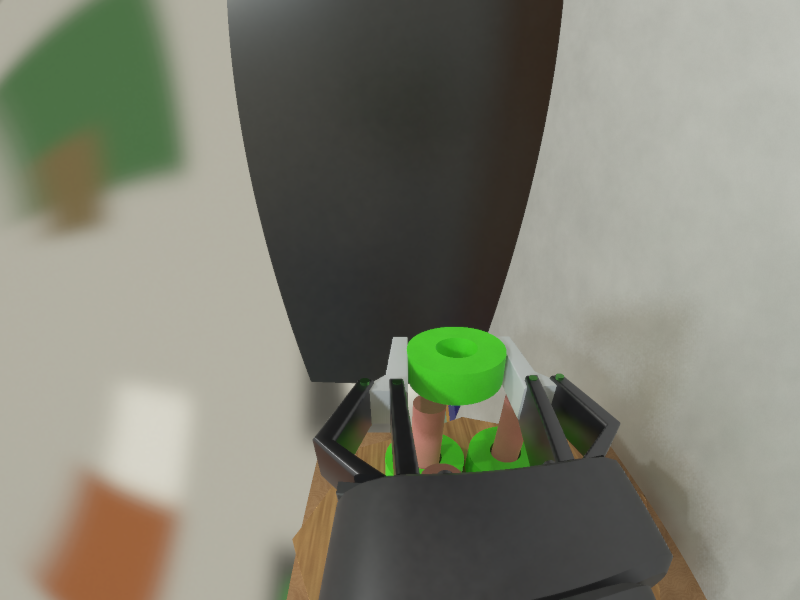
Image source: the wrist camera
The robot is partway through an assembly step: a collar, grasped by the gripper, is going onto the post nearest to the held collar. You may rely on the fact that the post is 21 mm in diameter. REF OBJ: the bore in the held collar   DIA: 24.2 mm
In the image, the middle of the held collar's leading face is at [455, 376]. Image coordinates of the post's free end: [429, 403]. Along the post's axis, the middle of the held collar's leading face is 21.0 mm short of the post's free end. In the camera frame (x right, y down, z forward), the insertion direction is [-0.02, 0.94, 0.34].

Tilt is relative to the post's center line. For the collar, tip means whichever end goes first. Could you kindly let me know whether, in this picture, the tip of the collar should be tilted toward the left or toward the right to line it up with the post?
The tip should be tilted toward the left.

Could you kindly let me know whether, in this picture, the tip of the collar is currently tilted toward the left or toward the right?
The tip is tilted toward the right.

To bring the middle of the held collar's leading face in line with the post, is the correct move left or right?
left

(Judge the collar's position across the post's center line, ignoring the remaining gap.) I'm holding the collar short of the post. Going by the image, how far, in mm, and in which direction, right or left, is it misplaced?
13.8 mm, right

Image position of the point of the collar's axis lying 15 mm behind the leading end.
[456, 354]

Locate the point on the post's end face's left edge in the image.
[413, 401]

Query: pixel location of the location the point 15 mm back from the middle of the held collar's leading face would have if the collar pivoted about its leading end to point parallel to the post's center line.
[457, 354]

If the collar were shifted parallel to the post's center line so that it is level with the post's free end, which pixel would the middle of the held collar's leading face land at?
[451, 404]
